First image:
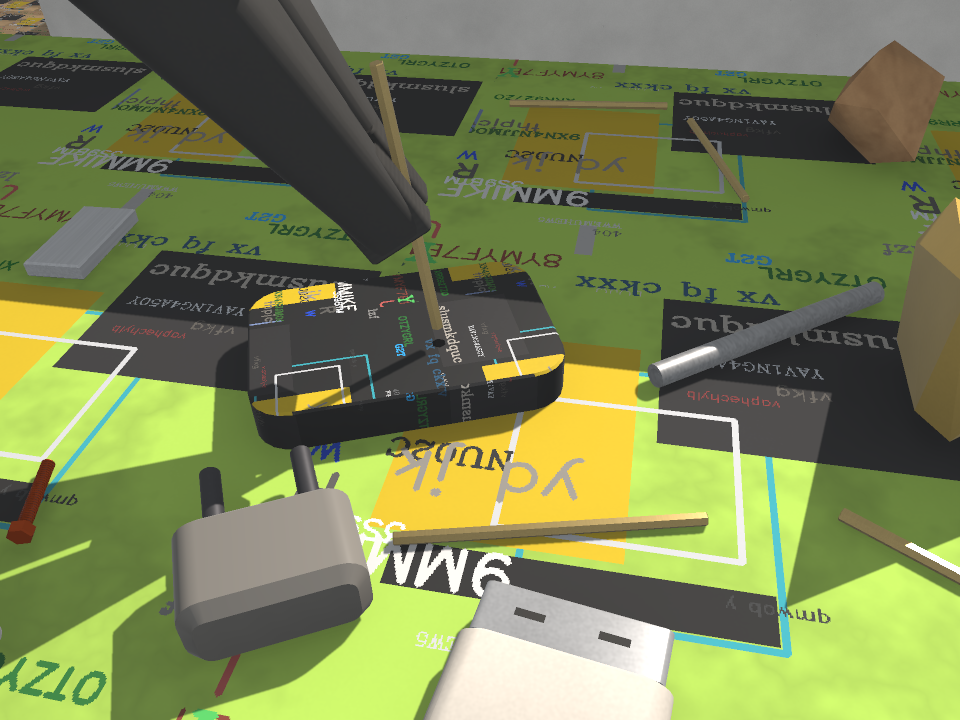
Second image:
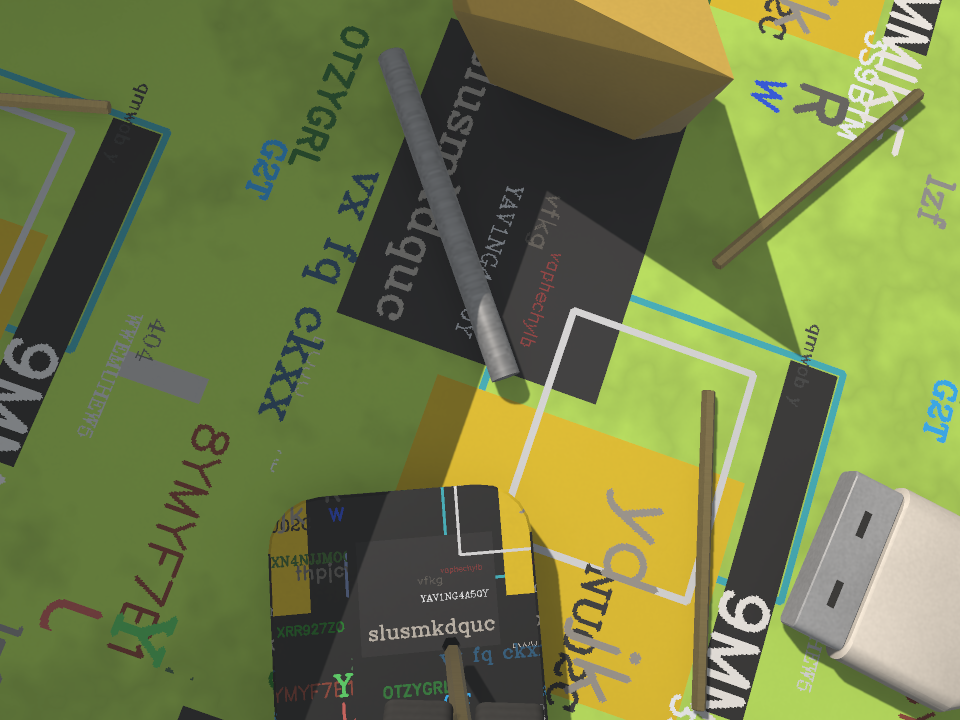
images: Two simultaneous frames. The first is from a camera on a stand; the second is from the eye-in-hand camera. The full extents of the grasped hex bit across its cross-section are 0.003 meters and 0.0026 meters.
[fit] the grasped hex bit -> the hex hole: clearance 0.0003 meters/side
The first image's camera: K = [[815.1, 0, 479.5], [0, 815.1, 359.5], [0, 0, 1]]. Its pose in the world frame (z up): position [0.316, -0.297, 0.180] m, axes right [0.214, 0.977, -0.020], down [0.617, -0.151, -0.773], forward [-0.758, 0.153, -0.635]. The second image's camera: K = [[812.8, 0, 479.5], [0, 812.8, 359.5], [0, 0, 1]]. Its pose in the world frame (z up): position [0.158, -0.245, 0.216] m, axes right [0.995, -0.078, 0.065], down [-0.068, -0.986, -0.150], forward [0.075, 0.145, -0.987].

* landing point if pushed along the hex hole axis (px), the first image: [438, 343]
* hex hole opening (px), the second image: [451, 646]
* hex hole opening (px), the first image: [438, 343]
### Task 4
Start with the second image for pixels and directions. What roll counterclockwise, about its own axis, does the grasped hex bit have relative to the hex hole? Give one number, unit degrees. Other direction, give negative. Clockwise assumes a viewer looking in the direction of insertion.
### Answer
-6
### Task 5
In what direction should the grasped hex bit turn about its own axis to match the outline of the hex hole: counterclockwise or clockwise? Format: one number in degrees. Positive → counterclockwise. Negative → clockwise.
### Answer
6
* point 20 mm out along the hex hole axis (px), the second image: [454, 670]
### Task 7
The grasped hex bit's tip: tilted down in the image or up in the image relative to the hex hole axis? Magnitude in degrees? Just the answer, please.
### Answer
7° up
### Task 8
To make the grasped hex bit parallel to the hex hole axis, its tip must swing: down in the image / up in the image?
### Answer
down
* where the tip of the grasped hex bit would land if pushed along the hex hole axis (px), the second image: [451, 646]
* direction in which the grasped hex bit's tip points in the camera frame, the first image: [0.15, 0.75, 0.65]
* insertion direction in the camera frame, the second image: [-0.06, 0.15, 0.99]
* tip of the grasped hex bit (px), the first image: [437, 326]
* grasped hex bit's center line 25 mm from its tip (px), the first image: [417, 239]
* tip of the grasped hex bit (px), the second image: [452, 651]
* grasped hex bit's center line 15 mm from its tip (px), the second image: [456, 682]
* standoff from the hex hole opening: 5 mm
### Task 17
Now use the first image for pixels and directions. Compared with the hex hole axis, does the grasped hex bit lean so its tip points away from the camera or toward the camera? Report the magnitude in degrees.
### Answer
1° away
